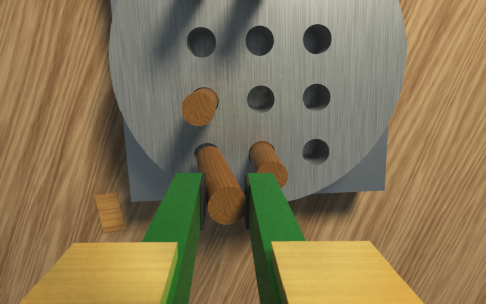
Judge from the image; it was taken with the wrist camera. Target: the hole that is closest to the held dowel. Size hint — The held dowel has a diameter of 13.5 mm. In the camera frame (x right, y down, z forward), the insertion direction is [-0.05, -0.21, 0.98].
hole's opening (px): (207, 156)
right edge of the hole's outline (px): (221, 156)
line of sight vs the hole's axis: 13 degrees
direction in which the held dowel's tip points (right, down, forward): [-0.18, -0.22, 0.96]
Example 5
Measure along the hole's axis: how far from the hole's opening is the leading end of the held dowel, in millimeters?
Unclear from nearly end-on: probably 8 to 29 mm. A side view would settle it.
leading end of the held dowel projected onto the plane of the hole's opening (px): (211, 154)
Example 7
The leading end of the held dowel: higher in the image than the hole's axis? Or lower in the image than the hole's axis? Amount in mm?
1 mm higher
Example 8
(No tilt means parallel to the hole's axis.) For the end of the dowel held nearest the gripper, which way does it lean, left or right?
right
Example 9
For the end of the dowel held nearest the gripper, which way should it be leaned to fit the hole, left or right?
left
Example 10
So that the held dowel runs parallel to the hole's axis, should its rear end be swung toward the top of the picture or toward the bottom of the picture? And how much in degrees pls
1 degree up
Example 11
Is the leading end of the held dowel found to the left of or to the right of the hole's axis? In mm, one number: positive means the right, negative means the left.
2
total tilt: 8 degrees
